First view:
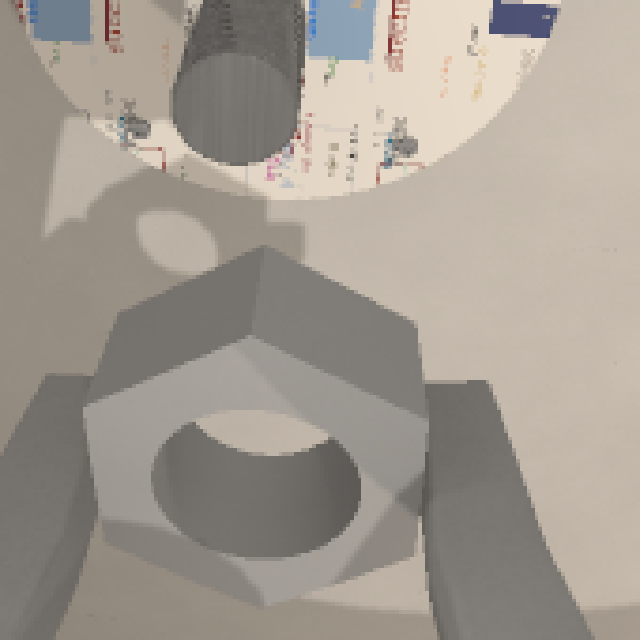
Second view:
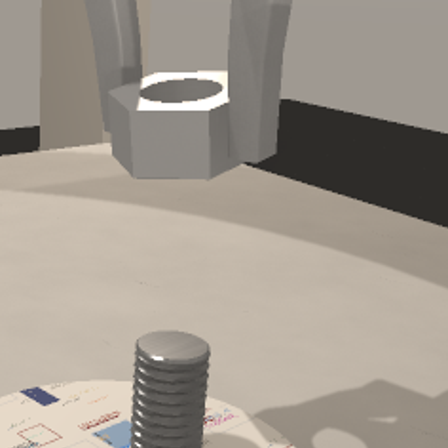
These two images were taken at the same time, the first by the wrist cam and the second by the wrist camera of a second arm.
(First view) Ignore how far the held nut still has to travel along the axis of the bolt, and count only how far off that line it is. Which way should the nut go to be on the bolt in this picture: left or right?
left

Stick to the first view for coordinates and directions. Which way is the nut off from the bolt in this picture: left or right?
right

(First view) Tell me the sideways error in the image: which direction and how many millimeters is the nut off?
Right, 11 mm

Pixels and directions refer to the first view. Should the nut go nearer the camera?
Yes

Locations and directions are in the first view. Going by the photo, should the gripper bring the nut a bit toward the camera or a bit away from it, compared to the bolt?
A bit toward the camera, 9 mm.

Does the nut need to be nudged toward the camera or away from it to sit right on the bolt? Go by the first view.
Toward it

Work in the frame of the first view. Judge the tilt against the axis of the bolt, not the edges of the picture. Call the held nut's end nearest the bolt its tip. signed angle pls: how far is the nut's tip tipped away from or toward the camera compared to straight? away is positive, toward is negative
+9°
